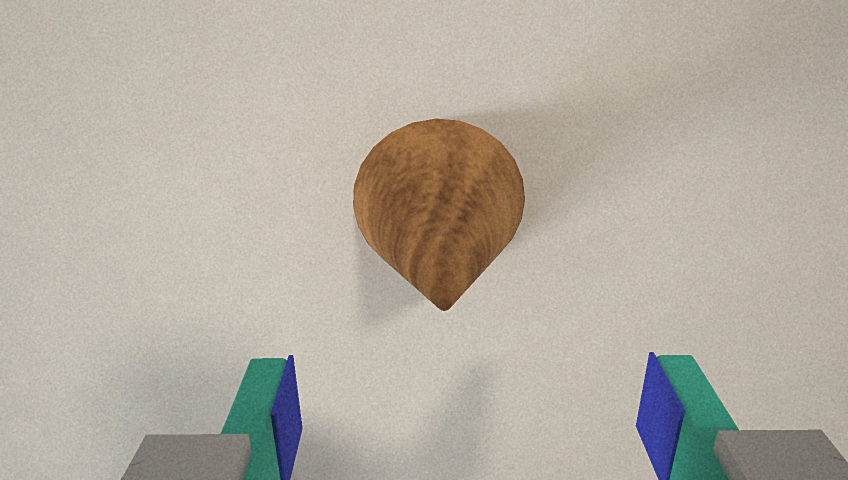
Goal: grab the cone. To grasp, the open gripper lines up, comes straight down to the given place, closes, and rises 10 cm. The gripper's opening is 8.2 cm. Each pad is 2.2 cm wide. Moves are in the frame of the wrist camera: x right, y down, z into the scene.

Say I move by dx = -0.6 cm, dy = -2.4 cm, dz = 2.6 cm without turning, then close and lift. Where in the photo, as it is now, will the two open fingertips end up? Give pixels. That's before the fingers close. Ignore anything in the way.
(296, 283) and (588, 280)

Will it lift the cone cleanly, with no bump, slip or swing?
Yes.

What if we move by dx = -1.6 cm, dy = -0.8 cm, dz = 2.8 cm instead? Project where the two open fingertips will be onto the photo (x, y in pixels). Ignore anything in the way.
(261, 340) and (549, 337)

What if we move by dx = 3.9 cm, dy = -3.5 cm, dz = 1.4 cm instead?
(458, 245) and (772, 242)

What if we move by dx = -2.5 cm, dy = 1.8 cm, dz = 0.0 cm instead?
(193, 466) and (536, 464)

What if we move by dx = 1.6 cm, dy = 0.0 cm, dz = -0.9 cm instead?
(360, 402) and (725, 399)
